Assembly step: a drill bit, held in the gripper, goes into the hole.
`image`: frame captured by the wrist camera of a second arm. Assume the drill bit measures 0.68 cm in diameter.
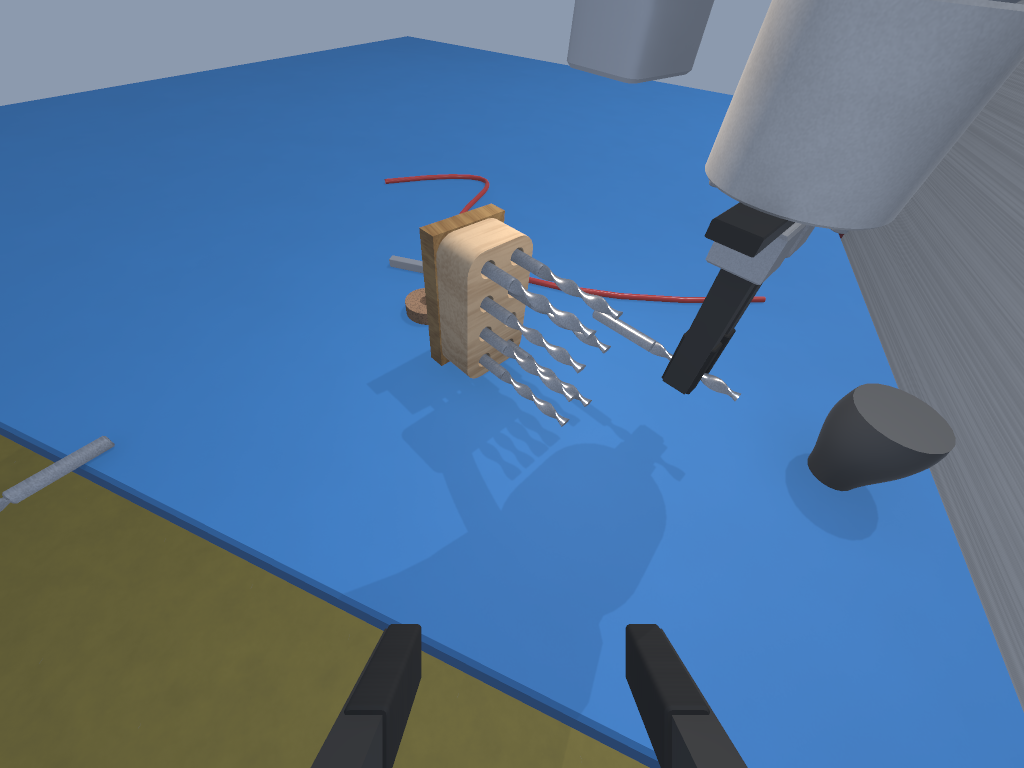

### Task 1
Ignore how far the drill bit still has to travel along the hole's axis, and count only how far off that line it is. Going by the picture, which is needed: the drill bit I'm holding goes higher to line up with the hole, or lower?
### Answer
lower

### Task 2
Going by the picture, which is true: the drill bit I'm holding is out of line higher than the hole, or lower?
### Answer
higher

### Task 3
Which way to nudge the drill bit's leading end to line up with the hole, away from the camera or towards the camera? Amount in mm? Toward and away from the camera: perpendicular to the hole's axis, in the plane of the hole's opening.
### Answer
12.4 mm towards

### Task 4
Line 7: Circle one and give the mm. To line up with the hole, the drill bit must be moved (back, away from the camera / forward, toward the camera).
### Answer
Forward, toward the camera, 12.4 mm

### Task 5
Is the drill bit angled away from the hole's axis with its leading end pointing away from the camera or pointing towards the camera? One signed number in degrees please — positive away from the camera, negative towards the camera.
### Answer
0

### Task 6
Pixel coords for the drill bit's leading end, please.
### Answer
[595, 312]

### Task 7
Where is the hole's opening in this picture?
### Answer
[510, 319]

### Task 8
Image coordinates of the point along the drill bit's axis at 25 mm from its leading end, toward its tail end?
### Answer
[632, 334]

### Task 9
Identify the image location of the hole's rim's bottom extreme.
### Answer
[507, 325]

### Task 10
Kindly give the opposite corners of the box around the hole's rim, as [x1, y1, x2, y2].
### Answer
[505, 312, 516, 326]

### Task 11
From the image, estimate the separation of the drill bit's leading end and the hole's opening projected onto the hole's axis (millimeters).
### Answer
37.5

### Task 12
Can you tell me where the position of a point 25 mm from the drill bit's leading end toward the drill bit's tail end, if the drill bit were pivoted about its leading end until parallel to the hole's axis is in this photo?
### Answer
[632, 334]

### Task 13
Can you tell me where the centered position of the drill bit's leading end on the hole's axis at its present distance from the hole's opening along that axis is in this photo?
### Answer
[558, 352]

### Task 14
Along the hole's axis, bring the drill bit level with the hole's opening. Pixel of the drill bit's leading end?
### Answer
[546, 282]
